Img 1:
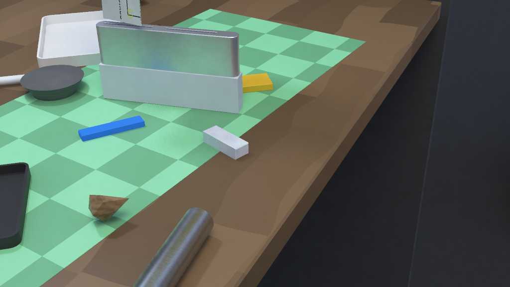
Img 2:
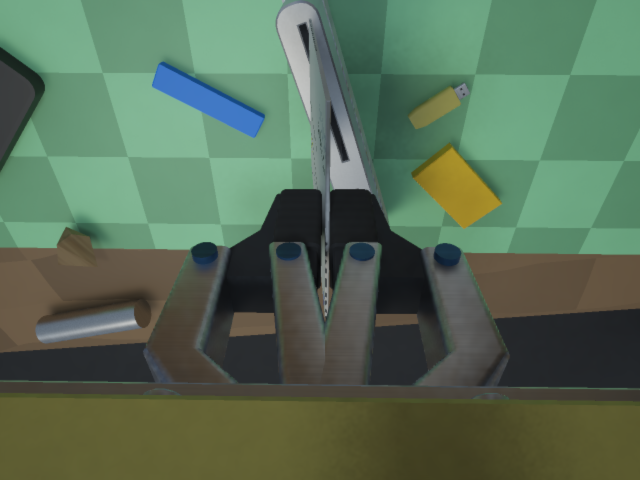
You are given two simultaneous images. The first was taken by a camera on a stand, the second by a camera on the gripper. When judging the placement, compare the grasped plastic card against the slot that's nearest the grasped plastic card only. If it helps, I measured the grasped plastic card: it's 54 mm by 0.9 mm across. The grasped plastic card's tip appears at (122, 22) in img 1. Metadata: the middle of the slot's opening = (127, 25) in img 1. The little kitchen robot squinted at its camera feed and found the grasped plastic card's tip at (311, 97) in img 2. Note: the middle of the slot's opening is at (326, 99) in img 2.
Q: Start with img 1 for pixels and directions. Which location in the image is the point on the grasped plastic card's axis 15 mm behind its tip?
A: (120, 7)

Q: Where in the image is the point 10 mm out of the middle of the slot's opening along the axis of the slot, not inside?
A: (126, 15)

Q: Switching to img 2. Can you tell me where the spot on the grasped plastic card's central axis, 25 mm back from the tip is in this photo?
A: (314, 122)

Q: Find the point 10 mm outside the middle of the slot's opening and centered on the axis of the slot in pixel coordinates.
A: (326, 108)

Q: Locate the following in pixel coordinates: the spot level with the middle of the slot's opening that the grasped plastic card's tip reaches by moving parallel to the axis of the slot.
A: (311, 93)

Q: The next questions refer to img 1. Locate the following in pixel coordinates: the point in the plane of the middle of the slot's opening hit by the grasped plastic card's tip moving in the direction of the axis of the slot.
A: (122, 26)

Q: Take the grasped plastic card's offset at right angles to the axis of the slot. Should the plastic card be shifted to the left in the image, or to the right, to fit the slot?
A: It should be shifted to the right.

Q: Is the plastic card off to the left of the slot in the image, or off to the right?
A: It's off to the left.

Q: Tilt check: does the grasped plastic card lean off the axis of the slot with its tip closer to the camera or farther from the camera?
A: Closer

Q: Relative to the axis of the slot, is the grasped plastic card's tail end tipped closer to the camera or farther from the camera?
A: Farther

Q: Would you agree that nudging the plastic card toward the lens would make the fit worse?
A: Yes

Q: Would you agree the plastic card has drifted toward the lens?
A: Yes

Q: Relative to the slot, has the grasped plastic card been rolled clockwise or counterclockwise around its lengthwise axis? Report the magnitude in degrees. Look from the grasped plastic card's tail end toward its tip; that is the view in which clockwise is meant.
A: 18 deg clockwise

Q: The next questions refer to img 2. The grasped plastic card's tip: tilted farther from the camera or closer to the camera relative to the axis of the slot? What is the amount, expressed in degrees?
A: 1 deg farther
